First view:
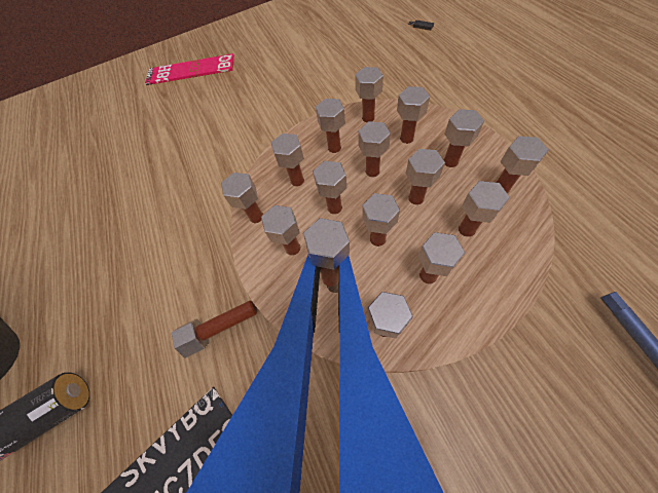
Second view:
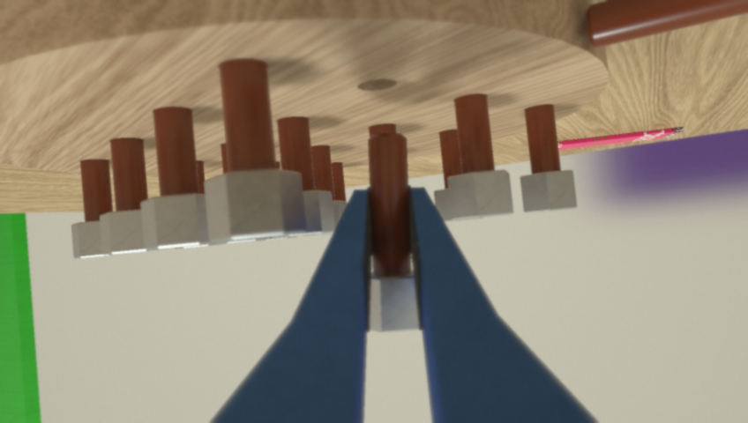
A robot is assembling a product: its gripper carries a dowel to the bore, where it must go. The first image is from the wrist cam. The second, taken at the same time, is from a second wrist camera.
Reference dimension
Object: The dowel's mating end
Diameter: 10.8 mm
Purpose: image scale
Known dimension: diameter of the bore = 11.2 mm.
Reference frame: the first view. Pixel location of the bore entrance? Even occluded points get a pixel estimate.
(335, 284)

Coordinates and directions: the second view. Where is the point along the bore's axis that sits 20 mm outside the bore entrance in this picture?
(384, 156)

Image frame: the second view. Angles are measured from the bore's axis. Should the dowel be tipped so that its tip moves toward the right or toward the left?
Its tip should move toward the left.

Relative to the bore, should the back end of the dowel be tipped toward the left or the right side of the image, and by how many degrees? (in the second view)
Toward the right side, 3.7 degrees

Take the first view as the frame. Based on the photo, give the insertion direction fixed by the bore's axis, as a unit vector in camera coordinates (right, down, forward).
[0.11, 0.44, 0.89]

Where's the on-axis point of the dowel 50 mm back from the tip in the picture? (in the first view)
(326, 238)

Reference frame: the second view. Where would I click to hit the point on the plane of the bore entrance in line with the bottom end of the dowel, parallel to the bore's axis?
(381, 83)

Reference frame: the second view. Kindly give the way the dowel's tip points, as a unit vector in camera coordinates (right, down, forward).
[-0.04, -1.00, 0.02]

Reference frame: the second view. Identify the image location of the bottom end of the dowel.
(387, 135)

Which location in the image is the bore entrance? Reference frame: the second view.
(377, 85)

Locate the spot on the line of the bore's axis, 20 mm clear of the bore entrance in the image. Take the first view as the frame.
(332, 273)

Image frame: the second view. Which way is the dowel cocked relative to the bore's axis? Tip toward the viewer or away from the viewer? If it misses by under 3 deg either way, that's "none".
none

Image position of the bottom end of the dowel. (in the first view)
(330, 278)

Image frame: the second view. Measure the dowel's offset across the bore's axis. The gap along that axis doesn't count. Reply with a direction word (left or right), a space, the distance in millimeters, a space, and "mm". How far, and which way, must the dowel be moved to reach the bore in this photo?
left 1.3 mm

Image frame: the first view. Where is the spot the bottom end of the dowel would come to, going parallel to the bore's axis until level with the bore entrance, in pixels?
(333, 286)
